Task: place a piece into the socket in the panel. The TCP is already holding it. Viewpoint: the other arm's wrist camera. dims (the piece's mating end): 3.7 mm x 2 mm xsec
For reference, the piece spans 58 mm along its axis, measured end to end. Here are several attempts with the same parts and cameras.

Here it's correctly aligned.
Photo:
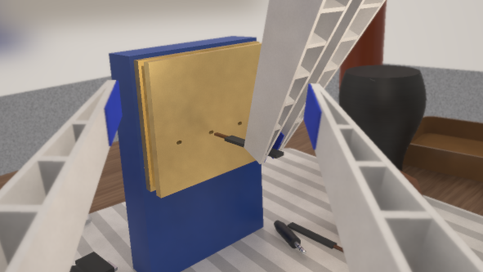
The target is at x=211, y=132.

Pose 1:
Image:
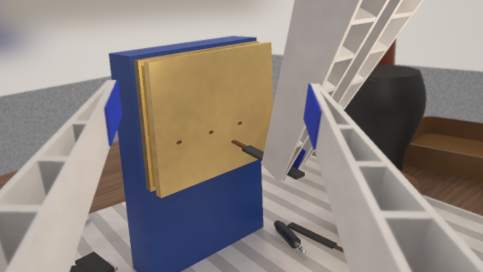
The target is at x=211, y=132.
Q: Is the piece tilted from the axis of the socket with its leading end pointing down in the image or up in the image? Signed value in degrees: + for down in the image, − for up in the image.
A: -6

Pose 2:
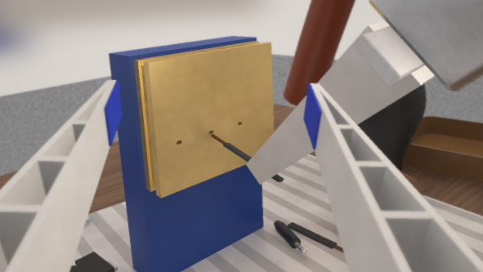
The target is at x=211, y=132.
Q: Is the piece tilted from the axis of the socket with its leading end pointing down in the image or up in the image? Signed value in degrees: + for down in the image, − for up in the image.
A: -13

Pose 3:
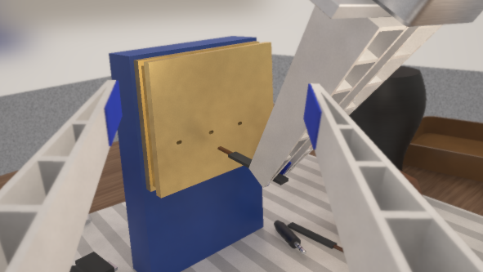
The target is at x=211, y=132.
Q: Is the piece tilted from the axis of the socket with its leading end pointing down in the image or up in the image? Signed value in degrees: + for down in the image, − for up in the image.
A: -5

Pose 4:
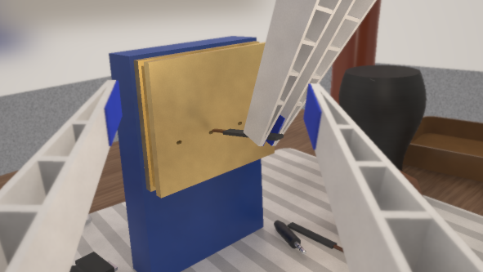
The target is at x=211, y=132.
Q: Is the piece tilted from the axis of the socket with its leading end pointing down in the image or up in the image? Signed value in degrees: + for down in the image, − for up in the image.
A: +8

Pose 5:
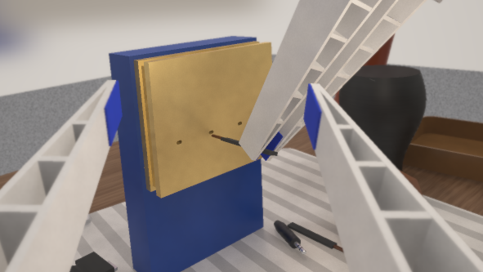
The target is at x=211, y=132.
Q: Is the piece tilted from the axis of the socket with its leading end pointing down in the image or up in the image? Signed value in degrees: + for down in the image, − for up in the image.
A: +1

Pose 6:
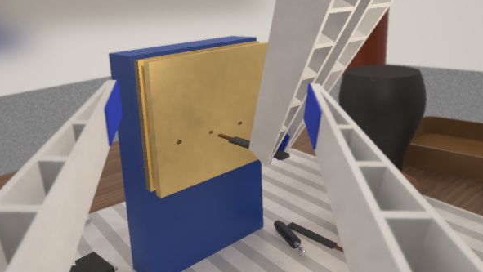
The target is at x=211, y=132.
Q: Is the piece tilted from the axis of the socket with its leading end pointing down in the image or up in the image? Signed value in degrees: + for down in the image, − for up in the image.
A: 0

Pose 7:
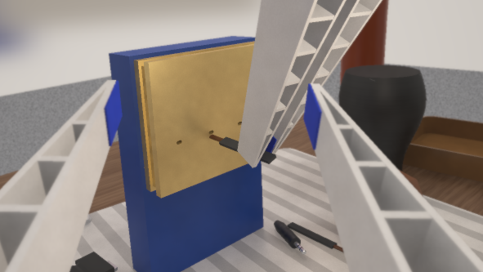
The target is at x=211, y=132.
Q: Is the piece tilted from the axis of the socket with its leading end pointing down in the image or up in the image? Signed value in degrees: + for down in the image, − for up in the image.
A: -1
